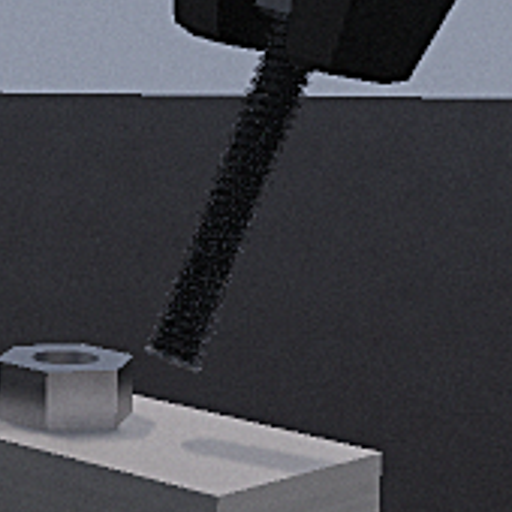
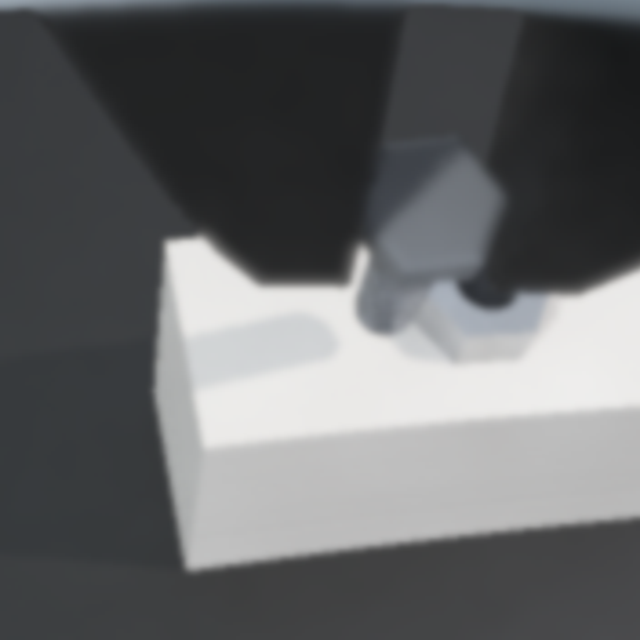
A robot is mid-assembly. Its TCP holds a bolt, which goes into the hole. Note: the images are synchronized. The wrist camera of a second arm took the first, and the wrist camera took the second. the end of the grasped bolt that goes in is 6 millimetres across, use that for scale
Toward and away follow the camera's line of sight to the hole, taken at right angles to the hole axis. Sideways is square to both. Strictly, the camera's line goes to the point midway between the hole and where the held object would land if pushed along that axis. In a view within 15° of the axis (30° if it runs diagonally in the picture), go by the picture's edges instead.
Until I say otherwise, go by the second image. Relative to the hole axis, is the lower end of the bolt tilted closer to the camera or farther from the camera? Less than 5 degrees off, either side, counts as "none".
Farther
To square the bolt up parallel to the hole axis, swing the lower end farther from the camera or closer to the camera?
Closer
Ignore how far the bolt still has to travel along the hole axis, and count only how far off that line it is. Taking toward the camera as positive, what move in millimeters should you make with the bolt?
-8.3 mm
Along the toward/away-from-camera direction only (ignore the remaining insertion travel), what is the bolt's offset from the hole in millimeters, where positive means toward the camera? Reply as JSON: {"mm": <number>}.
{"mm": 8.3}
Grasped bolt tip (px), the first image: (170, 361)
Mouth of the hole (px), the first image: (65, 357)
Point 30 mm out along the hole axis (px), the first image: (74, 56)
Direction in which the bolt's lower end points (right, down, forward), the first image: [-0.37, 0.92, -0.12]
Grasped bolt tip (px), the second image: (384, 307)
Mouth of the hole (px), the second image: (487, 282)
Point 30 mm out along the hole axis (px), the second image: (573, 96)
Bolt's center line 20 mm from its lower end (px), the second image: (403, 264)
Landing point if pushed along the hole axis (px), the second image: (381, 313)
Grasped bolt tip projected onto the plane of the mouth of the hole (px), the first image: (170, 373)
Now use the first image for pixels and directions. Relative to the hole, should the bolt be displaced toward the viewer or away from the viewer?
Away from the viewer
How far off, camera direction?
5.7 mm too close to the camera.
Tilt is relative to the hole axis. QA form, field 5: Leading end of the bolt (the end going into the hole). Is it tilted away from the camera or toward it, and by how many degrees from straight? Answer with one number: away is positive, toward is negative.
-9°
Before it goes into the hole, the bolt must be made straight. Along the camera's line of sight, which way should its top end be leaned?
Toward the camera
